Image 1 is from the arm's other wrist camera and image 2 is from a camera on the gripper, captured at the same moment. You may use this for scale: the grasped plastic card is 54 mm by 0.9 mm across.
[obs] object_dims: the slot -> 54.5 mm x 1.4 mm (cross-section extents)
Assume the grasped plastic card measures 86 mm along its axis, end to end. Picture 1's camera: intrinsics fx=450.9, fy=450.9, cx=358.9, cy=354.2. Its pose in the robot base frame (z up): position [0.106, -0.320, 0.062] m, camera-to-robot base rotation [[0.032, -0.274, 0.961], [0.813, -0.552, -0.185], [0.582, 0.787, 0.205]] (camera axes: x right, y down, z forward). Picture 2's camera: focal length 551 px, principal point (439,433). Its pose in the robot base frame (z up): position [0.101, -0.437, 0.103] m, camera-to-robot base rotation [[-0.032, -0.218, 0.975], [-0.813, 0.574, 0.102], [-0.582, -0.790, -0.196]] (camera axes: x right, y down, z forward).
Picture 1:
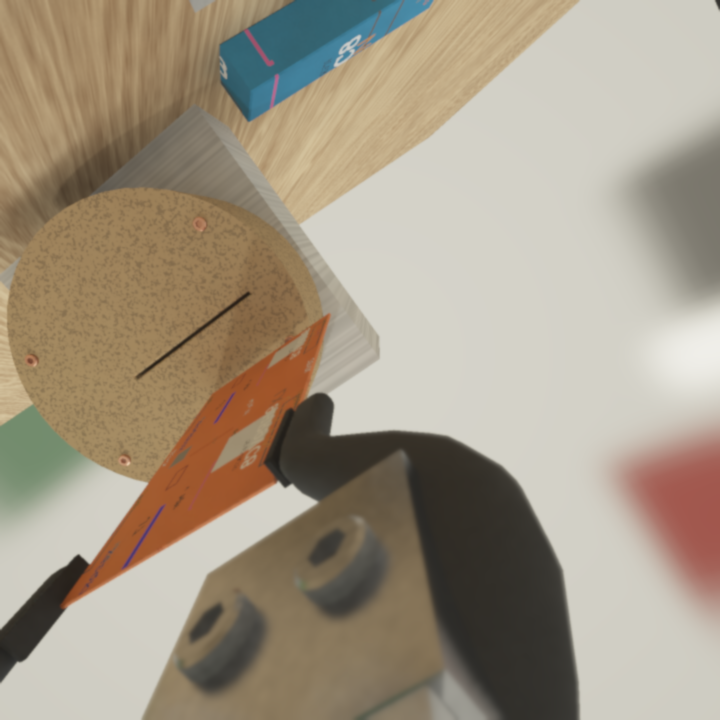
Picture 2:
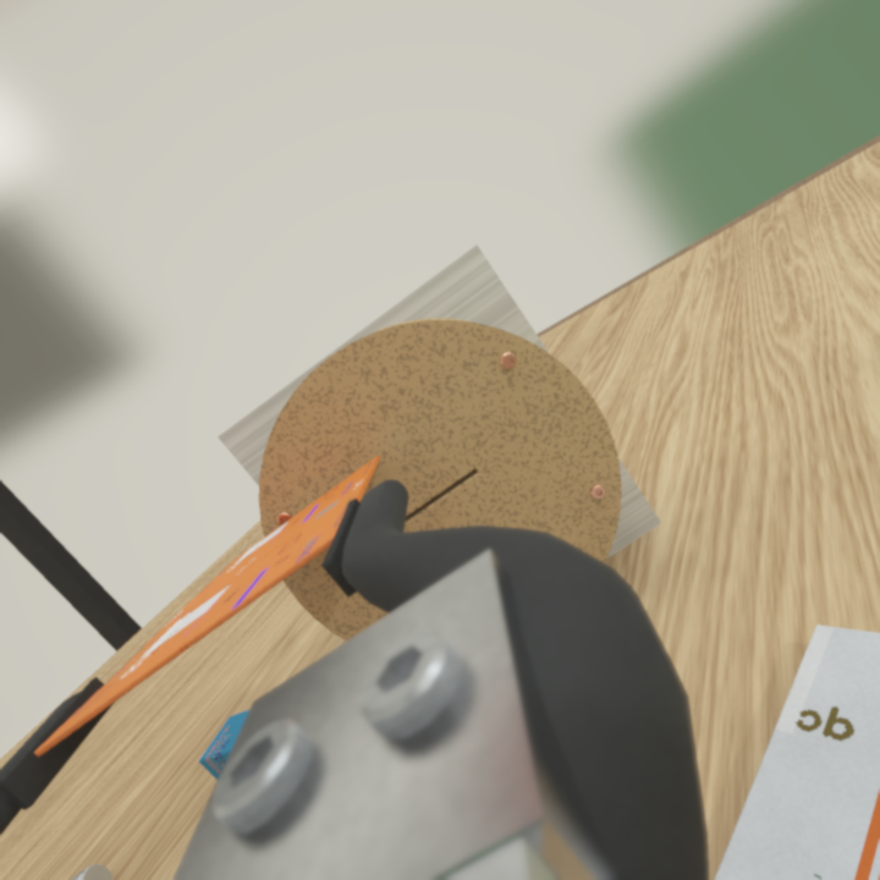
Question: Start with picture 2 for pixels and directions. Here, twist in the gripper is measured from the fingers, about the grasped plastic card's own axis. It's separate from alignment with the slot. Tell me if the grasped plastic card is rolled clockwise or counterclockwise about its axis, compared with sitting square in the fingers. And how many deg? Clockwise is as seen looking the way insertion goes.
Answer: 1° counterclockwise

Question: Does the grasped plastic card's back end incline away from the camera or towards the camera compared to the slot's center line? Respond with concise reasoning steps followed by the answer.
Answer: Tip at (306,509)
50 mm back along its center line: (258,563)
If it were straight, that would be at (257,593)
The difference has a component of 28.1 px towards the camera
At about 4.39 px/mm, that's 28.1 / 4.39 = 6.4 mm
Its back end leans asin(6.4 / 50) = 7° that way, so its tip points away from the camera
So: Towards
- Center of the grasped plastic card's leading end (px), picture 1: (269,355)
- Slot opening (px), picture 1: (190,336)
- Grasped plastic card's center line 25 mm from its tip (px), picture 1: (250,389)
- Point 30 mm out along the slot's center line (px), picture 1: (150,361)
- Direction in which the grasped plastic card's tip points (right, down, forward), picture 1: [0.04, -0.40, 0.92]
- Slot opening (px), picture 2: (403,521)
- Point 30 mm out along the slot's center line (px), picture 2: (400,565)
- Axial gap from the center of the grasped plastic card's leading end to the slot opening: 3.6 mm
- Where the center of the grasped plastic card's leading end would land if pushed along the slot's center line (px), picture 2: (308,504)
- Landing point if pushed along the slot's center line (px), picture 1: (271,352)

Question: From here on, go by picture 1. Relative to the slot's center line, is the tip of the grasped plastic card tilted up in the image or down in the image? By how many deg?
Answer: 8° up
